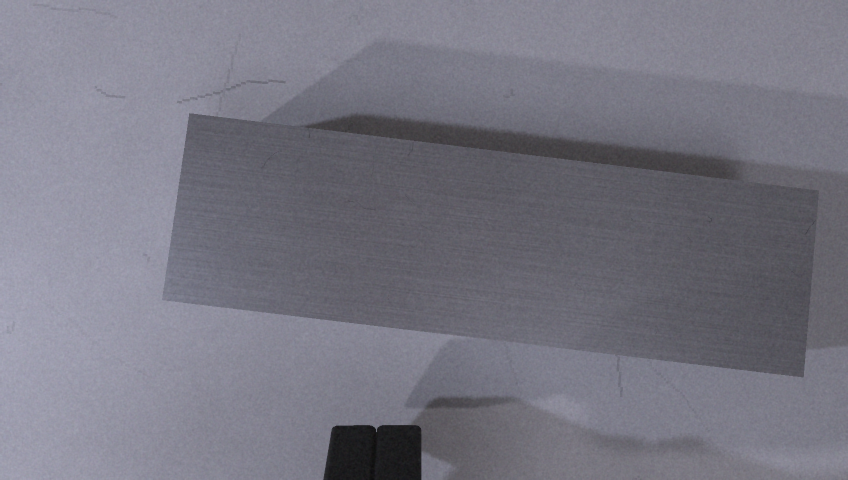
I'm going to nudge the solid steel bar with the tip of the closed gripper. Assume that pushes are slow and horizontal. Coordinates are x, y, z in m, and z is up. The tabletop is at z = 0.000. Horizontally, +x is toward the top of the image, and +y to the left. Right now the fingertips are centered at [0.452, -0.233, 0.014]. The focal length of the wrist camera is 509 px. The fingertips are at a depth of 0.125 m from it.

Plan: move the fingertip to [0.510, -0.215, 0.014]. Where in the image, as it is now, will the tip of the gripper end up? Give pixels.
[305, 207]

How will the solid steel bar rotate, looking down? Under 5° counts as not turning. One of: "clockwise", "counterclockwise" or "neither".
clockwise

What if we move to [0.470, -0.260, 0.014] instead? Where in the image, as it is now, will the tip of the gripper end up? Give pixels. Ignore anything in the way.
[485, 365]
